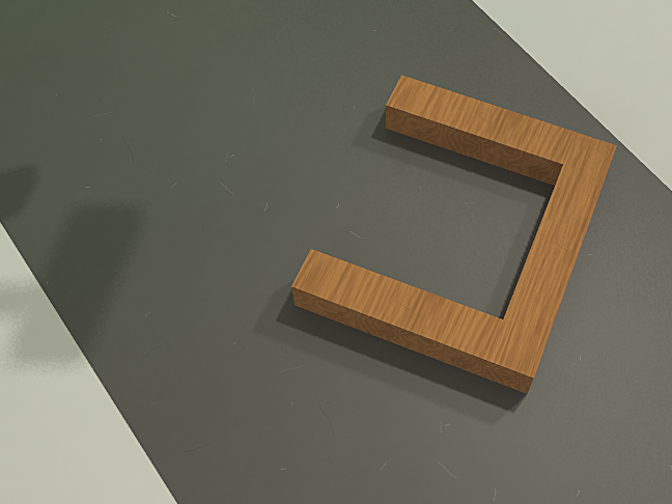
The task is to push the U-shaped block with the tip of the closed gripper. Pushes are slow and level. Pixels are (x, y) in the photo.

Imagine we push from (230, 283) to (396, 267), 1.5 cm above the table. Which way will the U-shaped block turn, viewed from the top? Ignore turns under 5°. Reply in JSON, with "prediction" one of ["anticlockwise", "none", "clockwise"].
{"prediction": "anticlockwise"}

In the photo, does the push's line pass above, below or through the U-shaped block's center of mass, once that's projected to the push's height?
Below it

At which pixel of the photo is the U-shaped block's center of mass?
(486, 232)

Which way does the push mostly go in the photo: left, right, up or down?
right
